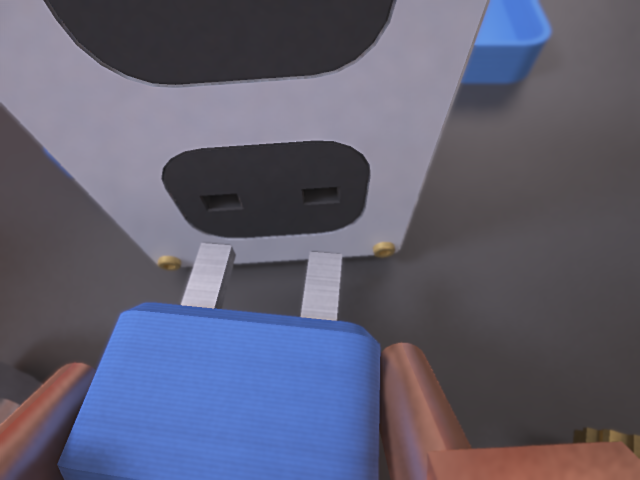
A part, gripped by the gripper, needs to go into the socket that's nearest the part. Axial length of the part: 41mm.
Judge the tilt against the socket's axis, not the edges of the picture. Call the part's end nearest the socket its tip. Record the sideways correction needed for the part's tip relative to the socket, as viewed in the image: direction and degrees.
Left, 9.8°
